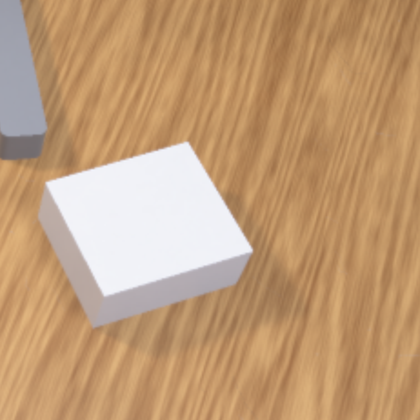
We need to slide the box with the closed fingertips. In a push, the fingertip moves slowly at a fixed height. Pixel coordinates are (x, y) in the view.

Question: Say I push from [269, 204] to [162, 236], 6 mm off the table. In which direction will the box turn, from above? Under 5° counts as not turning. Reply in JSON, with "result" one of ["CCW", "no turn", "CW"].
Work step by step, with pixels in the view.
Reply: In the view, it goes mostly left.
The center of mass is at [141, 233]. Projected to the push's height, it's at [137, 243].
The push's line passes through the center of mass.
Pushing left, through the center of mass, slides it with almost no turn.
Answer: {"result": "no turn"}
